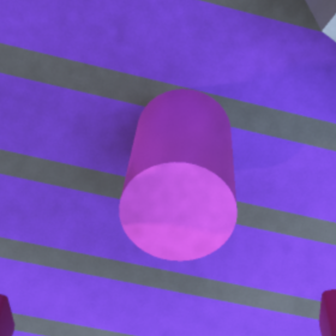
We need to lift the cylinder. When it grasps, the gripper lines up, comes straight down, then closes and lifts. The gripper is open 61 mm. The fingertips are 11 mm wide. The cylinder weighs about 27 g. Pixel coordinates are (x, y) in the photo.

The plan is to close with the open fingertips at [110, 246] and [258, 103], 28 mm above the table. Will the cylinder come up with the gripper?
Yes
